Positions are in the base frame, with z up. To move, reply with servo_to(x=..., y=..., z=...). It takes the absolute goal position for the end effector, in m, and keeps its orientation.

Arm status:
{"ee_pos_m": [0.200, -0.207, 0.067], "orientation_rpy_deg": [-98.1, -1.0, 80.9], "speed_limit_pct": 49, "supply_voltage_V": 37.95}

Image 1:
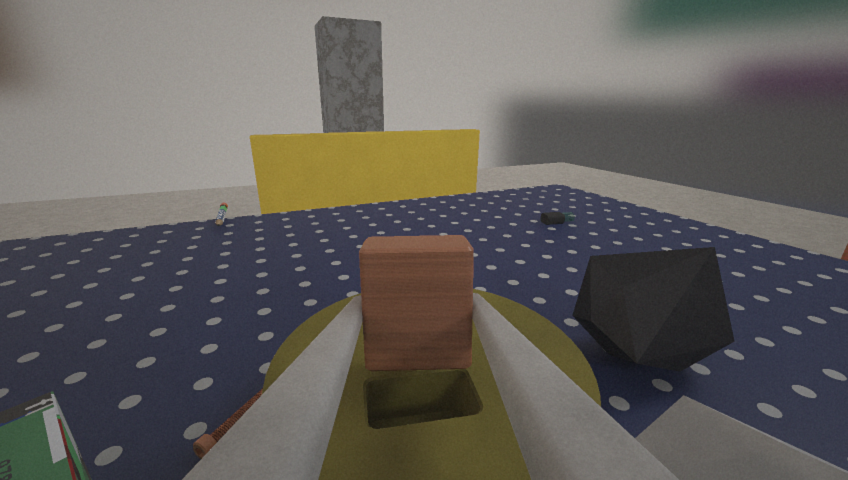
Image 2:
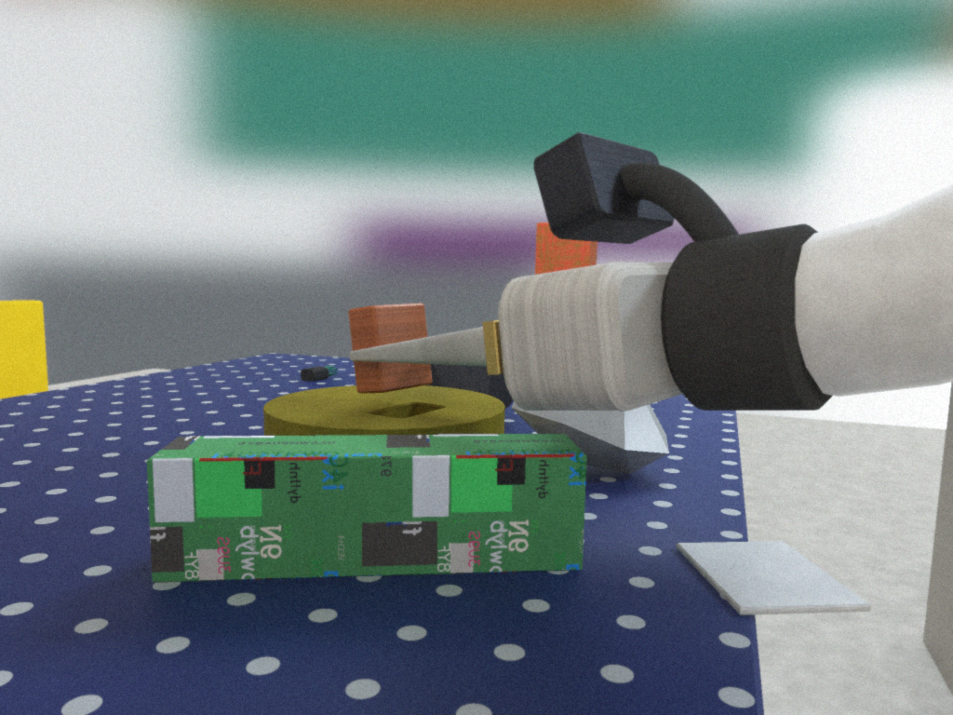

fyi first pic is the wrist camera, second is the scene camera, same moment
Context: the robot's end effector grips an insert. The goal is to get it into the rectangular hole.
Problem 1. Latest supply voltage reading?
37.95 V

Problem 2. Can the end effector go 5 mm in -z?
servo_to(x=0.200, y=-0.207, z=0.062)

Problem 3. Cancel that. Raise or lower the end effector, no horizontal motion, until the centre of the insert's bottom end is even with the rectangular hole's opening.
servo_to(x=0.200, y=-0.207, z=0.057)
